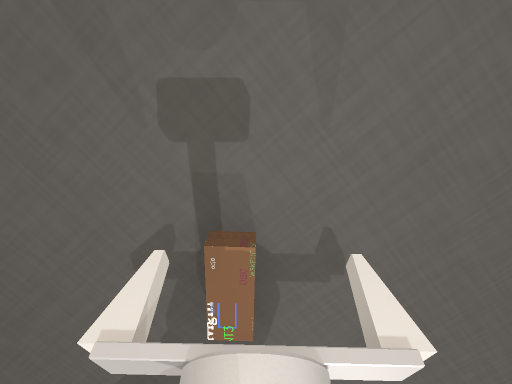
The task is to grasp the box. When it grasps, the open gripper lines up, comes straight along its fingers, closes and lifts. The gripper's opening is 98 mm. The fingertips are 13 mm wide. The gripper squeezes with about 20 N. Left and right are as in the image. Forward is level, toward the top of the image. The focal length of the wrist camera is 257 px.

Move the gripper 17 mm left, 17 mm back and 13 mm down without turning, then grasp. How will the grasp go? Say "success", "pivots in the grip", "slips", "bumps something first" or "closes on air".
closes on air
